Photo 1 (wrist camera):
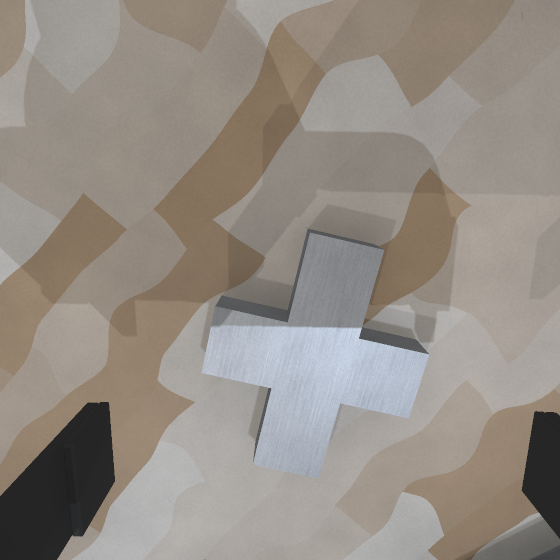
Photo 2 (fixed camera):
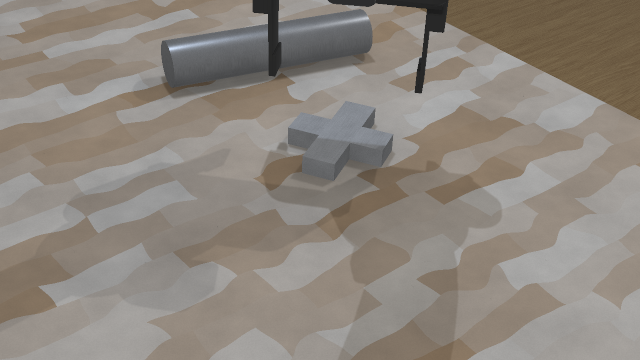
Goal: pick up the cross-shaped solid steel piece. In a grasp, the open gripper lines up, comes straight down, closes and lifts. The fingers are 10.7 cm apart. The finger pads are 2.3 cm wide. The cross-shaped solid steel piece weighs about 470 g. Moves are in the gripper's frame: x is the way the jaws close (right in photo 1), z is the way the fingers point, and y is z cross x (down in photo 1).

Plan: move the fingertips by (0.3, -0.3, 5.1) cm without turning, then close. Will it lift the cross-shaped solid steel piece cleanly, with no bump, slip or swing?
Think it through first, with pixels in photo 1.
Open fingertips: (175, 355) and (457, 361)
Their height above the table: 1.1 cm
Way in: clear.
The fingers overlap it by 0.5 cm from their tips.
Width at the pads: 8.3 cm
Once gripped, the pads press on it head-on.
Weight: about 470 g
Center of mass: (313, 355), 0.0 cm horizontally from the middle of where it's gripped
The pads can hold that.
Answer: Yes
